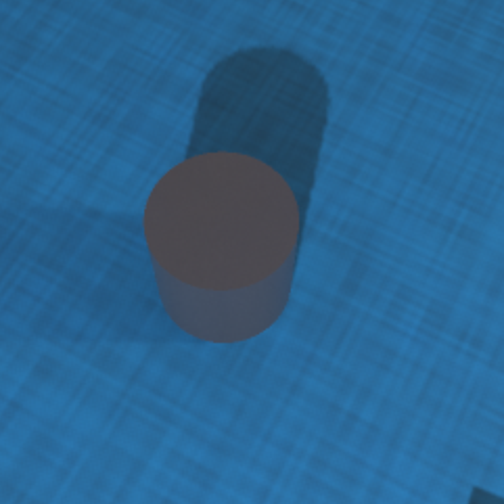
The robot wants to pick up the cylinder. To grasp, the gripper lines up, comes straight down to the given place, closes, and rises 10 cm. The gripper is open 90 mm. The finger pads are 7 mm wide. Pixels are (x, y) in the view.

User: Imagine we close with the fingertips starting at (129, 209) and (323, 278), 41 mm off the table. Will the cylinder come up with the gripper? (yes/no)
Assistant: yes
